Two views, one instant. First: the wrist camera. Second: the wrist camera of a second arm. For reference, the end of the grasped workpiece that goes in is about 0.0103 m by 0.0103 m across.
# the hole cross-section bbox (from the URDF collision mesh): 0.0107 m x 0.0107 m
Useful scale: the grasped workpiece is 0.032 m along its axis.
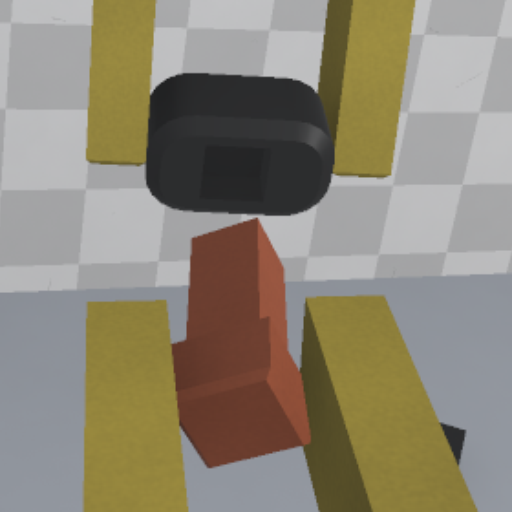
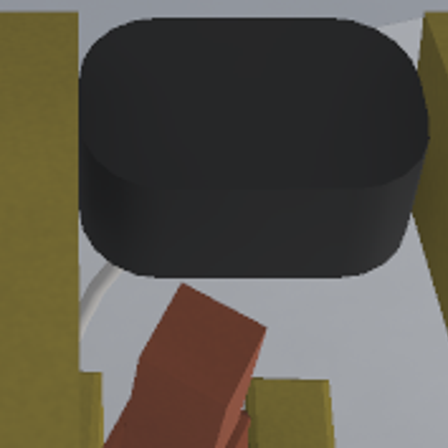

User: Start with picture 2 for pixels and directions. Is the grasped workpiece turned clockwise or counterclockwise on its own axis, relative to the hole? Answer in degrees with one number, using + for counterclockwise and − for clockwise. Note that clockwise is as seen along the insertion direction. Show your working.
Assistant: Across its leading end, its midline runs from [160, 319] to [247, 366]
Matched to the hole, that would run from [155, 340] to [251, 343]
So it's rolled about 29° counterclockwise
Answer: 29
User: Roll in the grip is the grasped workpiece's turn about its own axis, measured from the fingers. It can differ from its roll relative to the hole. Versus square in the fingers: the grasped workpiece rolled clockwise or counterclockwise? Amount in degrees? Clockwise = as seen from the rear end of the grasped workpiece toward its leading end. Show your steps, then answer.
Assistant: Across its leading end, its midline runs from [160, 319] to [247, 366]
Square in the fingers, that would run from [155, 337] to [252, 346]
So it's rolled about 26° counterclockwise
Answer: Counterclockwise, 26 degrees
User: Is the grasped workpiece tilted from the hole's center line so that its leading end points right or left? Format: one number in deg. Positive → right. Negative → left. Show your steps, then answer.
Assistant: Leading end at [203, 342]
20 mm back along its center line: [181, 429]
If it were straight, that would be at [193, 434]
The difference has a component of 13.3 px left
At about 8.81 px/mm, that's 13.3 / 8.81 = 1.5 mm
Its rear end leans asin(1.5 / 20) = 4° that way, so its leading end points right
Answer: 4
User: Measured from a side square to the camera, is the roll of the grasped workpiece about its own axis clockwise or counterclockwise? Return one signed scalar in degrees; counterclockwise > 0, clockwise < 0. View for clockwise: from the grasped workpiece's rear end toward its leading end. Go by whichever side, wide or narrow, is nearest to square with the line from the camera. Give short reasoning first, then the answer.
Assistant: Across its leading end, its midline runs from [160, 319] to [247, 366]
Square to the camera, that would run from [157, 327] to [251, 357]
So it's rolled about 12° counterclockwise
Answer: 12
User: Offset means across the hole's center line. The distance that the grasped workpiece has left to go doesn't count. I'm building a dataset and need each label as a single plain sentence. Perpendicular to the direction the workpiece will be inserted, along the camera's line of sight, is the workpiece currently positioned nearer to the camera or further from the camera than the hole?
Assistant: It is positioned nearer to the camera.
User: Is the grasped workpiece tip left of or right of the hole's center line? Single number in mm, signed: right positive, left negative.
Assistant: -1.1
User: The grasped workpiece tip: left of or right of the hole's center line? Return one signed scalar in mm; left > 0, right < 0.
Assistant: 1.1
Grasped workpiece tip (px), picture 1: [238, 253]
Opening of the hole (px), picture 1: [235, 173]
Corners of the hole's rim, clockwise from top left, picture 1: [205, 145], [271, 148], [263, 201], [199, 198]
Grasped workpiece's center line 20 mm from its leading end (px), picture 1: [237, 353]
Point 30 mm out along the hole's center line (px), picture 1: [250, 297]
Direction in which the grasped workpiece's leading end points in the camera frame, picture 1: [0.07, -0.57, 0.82]
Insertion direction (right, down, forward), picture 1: [0.00, -0.55, 0.84]
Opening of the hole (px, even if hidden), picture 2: [229, 205]
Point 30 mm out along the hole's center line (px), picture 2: [211, 366]
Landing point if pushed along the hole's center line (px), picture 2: [216, 220]
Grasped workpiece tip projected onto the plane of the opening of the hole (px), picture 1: [228, 165]
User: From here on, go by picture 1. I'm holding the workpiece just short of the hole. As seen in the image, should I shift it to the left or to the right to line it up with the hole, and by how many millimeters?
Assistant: To the right, 1.0 mm
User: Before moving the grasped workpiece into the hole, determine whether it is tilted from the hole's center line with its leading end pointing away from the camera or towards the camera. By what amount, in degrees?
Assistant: Towards, 1 degree
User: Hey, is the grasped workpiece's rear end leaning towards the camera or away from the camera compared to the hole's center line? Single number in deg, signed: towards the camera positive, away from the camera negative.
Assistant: -1
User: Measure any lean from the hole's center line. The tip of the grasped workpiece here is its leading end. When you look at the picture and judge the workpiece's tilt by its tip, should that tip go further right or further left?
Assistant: The tip should go further left.
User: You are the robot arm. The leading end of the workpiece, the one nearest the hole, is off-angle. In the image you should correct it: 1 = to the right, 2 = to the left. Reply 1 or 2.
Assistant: 2
